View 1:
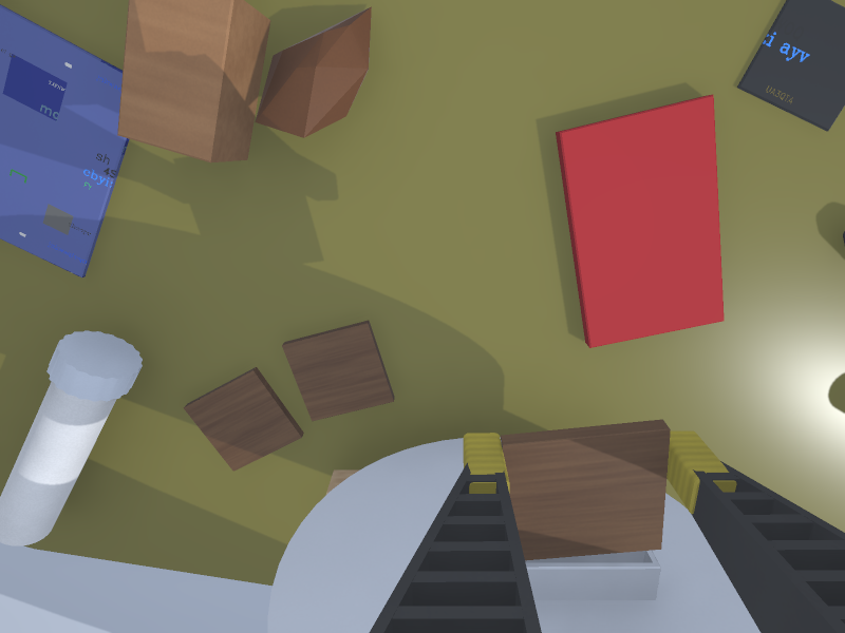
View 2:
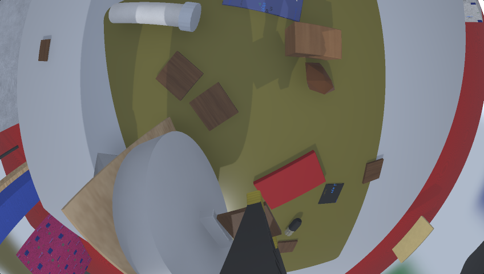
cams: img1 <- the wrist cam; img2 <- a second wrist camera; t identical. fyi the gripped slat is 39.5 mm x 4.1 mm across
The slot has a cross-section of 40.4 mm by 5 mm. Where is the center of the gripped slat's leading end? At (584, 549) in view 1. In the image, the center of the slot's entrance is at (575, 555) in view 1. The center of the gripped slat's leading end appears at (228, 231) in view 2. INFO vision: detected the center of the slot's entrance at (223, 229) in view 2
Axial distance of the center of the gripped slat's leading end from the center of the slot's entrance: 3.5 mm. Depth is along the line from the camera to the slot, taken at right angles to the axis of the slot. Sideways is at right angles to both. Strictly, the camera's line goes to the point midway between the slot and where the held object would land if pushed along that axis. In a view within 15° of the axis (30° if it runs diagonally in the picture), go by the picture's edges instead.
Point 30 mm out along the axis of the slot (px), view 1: (584, 463)
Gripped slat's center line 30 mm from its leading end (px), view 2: (263, 222)
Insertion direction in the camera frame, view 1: [0.02, 0.95, 0.32]
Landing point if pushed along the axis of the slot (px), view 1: (583, 559)
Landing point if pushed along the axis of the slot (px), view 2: (224, 231)
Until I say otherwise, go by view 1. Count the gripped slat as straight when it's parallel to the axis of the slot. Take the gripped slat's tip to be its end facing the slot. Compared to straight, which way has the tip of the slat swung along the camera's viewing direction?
Away from the camera
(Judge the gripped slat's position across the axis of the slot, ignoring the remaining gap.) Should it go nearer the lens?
No
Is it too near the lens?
Yes
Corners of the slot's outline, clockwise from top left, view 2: (214, 211), (232, 239), (232, 244), (213, 216)
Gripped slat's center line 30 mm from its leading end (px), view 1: (583, 462)
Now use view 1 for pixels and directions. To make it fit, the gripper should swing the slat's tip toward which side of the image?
Left
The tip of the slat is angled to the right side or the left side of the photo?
It is angled to the right side.
